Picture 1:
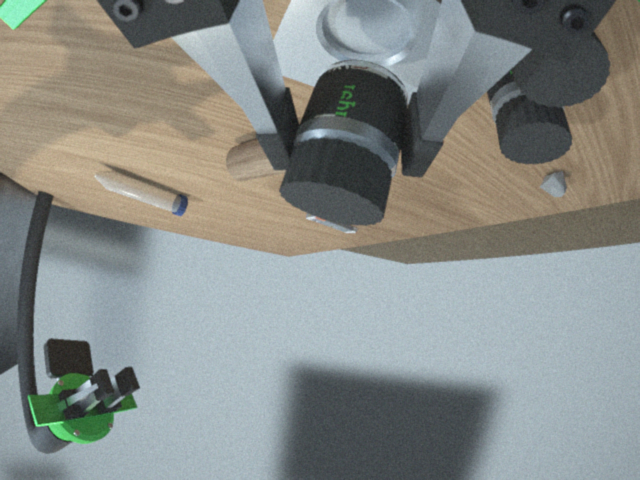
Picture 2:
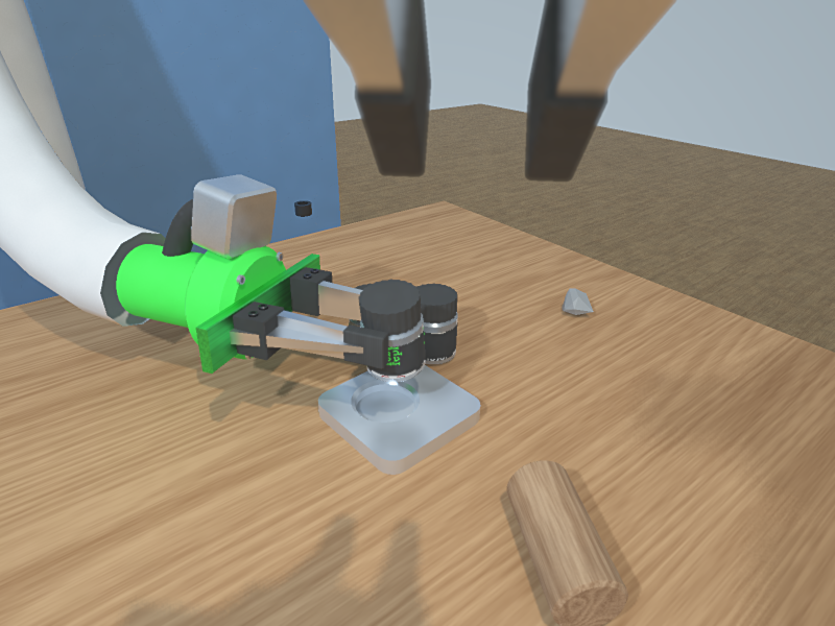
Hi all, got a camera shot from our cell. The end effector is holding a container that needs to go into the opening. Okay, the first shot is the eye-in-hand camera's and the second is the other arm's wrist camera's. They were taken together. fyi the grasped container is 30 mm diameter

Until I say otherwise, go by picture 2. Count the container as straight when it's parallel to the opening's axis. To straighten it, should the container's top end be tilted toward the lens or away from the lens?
Away from the lens, 7 degrees.
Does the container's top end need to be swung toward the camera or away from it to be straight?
The top end needs to be swung away from the camera.
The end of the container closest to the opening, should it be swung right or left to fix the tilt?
It should be swung left.
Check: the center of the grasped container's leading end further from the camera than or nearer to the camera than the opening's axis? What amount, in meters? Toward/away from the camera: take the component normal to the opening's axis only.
0.0022 m nearer
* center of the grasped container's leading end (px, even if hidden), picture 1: [363, 90]
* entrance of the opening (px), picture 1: [366, 33]
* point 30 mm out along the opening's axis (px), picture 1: [362, 90]
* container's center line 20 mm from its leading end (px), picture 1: [349, 137]
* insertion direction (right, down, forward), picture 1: [0.13, -0.97, 0.19]
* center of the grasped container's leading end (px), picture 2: [396, 364]
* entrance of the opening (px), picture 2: [385, 399]
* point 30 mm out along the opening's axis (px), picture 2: [384, 352]
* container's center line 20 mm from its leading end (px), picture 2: [393, 333]
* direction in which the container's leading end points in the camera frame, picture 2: [0.05, 0.80, 0.59]
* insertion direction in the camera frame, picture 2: [-0.01, 0.87, 0.49]
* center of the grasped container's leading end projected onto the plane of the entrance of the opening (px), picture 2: [396, 401]
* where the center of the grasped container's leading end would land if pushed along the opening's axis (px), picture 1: [366, 46]
